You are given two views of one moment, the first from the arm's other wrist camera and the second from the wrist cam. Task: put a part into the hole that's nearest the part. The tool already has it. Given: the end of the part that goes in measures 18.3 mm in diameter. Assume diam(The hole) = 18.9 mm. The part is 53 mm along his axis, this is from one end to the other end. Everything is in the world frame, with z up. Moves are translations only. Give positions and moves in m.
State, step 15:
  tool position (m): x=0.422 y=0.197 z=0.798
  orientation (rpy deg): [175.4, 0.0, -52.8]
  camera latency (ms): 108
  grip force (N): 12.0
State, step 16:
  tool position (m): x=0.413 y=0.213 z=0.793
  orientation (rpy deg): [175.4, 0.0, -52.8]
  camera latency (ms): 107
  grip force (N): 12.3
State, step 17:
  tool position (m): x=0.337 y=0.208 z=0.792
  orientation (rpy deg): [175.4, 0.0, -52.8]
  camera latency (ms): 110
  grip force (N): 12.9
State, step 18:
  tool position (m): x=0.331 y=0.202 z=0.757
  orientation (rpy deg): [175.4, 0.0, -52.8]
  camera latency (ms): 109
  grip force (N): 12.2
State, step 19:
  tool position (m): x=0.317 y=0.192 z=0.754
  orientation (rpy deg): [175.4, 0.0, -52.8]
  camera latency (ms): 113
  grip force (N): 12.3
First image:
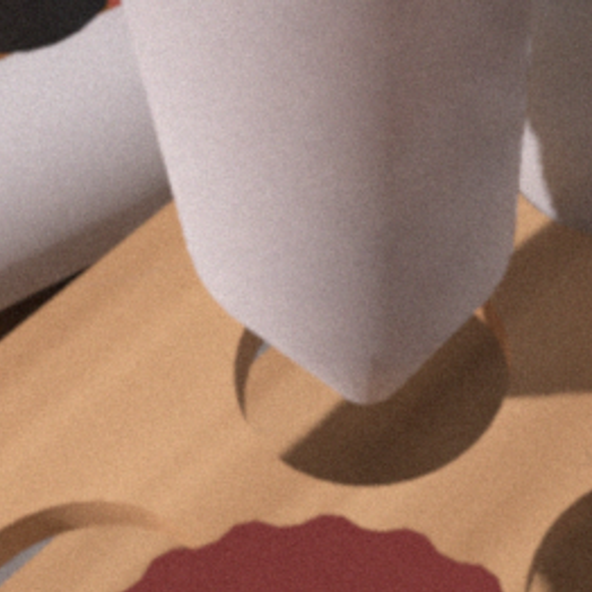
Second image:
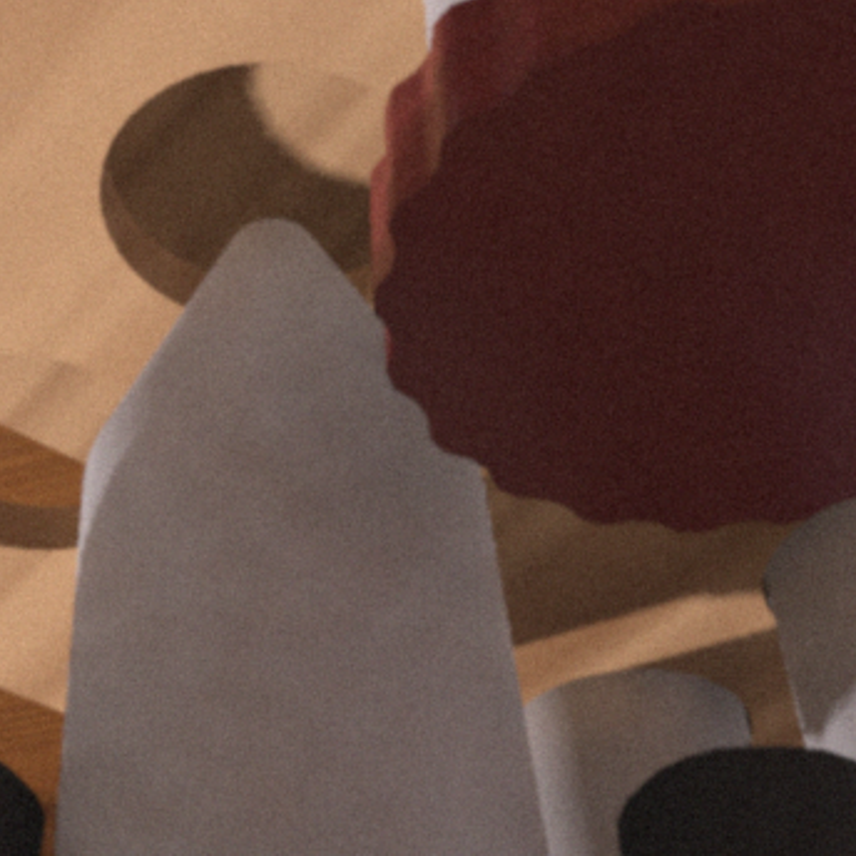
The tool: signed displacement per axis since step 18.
x=-0.014 y=-0.010 z=-0.003
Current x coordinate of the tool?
0.317
